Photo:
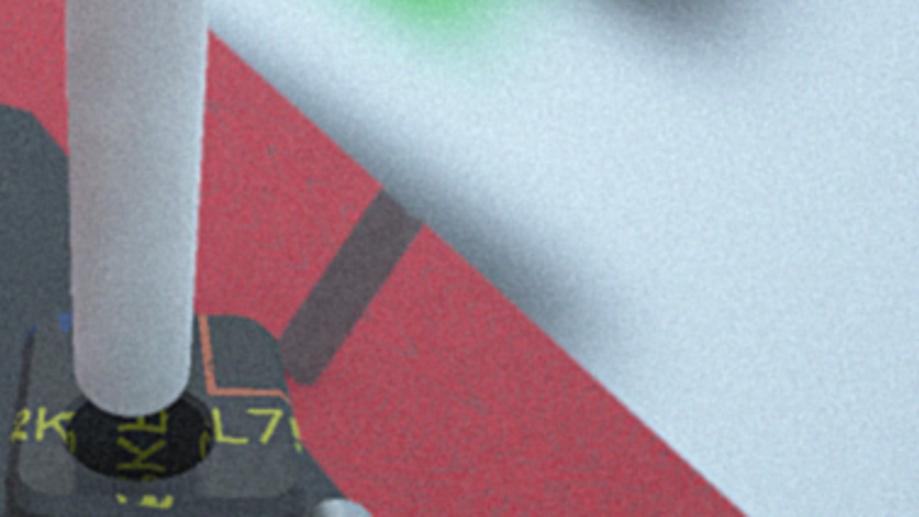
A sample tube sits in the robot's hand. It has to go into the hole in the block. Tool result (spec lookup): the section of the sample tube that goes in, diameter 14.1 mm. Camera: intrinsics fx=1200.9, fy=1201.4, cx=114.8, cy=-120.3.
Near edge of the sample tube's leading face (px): (130, 415)
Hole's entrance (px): (138, 427)
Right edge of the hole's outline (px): (211, 429)
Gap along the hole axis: 6 mm
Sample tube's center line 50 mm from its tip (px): (136, 50)
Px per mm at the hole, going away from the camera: 5.3
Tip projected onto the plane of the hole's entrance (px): (131, 415)
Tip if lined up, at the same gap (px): (139, 380)
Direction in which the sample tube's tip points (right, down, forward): [0.00, 0.85, 0.52]
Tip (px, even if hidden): (131, 369)

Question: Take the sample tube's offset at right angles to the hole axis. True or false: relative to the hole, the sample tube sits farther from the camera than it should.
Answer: True

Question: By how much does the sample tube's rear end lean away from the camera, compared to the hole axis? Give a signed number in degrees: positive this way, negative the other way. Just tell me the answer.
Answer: -20

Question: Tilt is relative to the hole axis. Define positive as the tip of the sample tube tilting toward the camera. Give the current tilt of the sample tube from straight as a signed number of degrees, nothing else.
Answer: -20
